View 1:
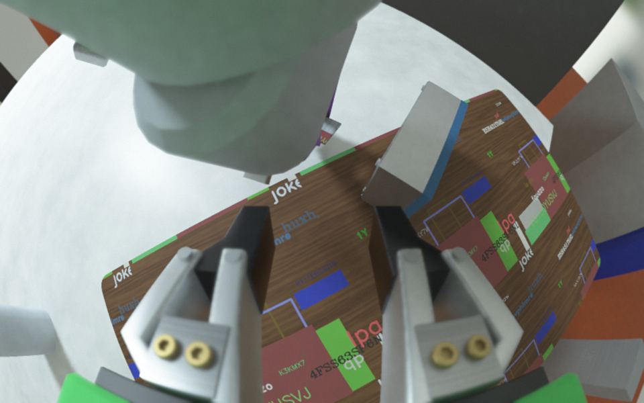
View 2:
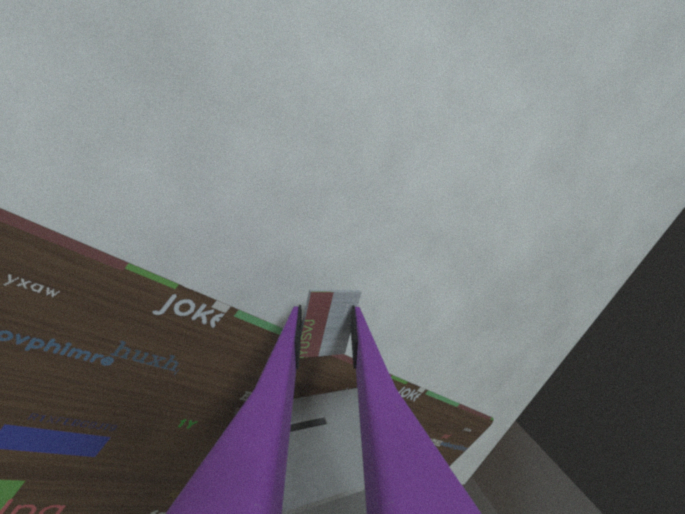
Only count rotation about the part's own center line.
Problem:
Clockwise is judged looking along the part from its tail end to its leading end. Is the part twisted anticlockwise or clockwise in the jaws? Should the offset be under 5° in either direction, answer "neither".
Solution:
anticlockwise
